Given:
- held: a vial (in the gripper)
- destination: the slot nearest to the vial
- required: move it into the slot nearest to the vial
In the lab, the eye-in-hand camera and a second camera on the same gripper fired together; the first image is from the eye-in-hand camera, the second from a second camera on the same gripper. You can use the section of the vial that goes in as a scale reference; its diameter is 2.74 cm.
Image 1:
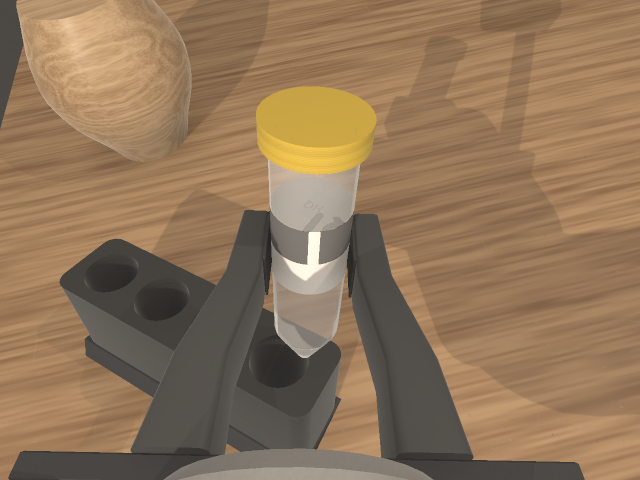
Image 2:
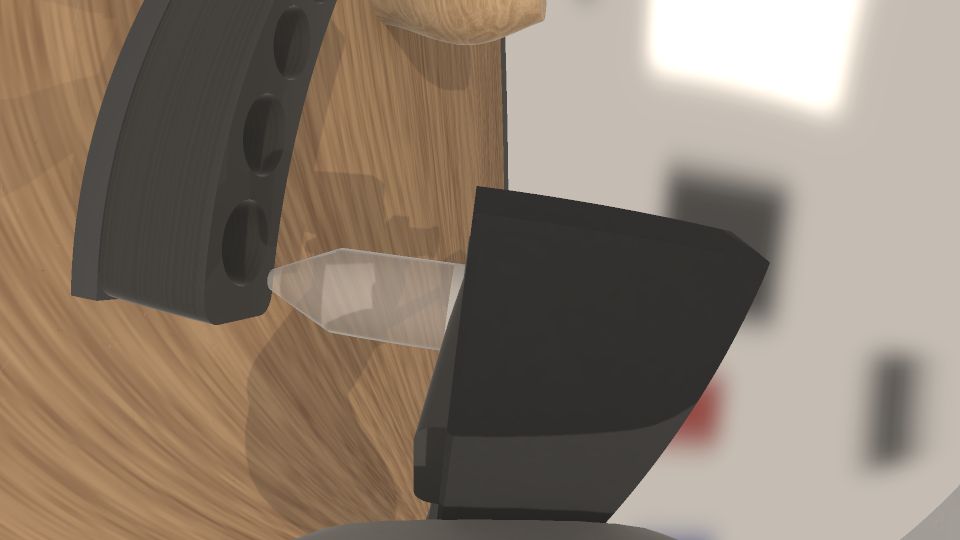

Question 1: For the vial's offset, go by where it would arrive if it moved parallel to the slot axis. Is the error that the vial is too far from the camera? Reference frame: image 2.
Yes
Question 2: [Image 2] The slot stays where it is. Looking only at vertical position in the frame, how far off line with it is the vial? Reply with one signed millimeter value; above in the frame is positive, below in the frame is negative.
-11 mm
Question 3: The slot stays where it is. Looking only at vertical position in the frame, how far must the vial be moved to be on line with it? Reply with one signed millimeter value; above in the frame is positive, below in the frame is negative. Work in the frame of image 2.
+11 mm
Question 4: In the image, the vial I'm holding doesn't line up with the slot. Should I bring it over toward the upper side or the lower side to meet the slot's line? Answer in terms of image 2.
upper
